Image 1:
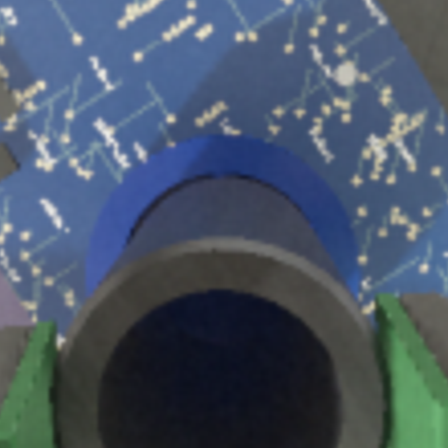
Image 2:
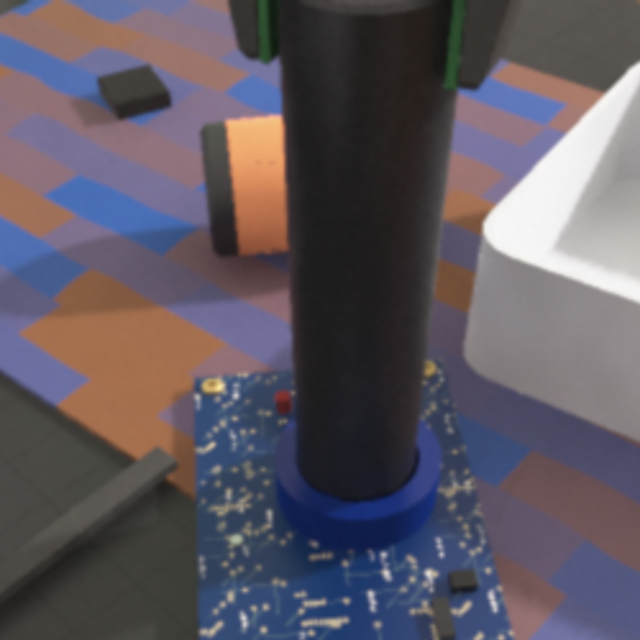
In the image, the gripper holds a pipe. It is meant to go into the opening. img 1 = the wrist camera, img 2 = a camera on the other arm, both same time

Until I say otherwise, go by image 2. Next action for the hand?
It's lined up and straight, so push it straight in.
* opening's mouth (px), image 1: (221, 274)
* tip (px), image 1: (225, 275)
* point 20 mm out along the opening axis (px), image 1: (220, 290)
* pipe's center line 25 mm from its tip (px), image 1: (224, 295)
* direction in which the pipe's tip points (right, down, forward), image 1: [0.09, -0.20, 0.98]
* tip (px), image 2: (355, 453)
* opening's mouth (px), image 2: (357, 455)
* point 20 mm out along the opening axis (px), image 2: (360, 395)
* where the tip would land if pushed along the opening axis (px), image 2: (355, 454)
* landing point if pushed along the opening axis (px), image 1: (225, 275)
